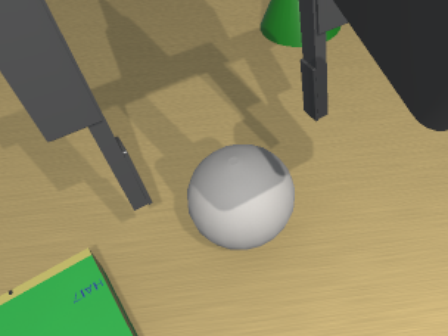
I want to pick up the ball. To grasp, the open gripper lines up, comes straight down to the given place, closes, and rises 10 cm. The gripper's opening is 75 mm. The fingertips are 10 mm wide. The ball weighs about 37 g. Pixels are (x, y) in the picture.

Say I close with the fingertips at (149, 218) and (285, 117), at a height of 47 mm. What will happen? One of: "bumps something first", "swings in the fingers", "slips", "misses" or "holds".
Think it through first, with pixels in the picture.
Way in: clear.
The fingers overlap it by 2 mm from their tips.
They meet a corner or a slope.
That's too steep for friction to hold.
Answer: slips
